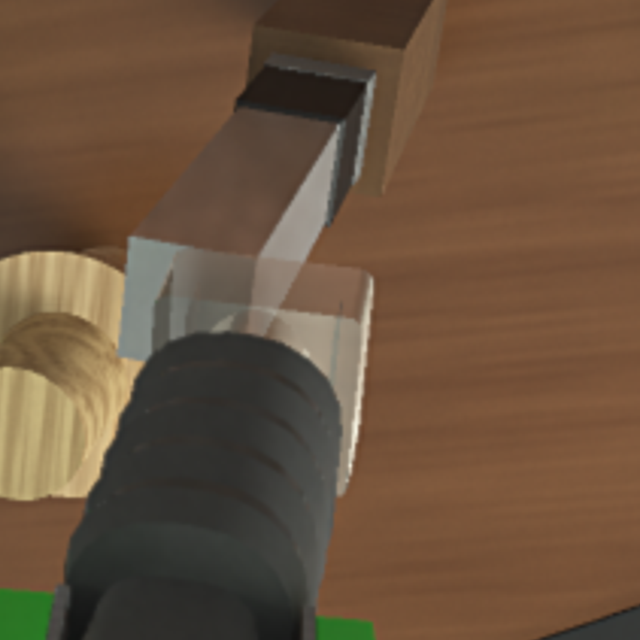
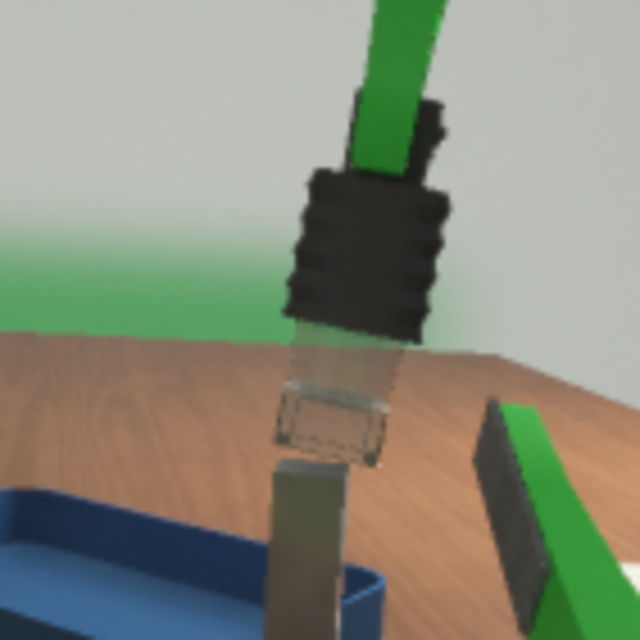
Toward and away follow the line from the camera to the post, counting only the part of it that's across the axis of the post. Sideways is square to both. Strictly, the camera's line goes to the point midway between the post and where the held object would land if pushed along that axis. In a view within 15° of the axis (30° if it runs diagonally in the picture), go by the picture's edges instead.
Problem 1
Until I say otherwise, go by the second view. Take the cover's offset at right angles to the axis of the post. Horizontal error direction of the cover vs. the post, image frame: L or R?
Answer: R
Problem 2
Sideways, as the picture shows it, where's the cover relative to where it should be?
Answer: Too far right
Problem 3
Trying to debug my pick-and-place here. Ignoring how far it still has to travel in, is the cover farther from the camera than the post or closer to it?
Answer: Farther
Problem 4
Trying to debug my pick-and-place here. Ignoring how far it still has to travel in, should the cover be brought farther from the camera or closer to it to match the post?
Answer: Closer
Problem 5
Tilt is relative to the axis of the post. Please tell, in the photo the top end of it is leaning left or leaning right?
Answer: right
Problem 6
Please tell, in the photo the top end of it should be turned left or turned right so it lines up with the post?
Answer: left
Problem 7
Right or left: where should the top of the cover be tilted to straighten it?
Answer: left
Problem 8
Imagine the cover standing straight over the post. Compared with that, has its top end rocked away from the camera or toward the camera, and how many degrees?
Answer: Away from the camera, 3 degrees.
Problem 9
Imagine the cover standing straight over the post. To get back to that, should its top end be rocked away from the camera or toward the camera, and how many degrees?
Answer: Toward the camera, 3 degrees.
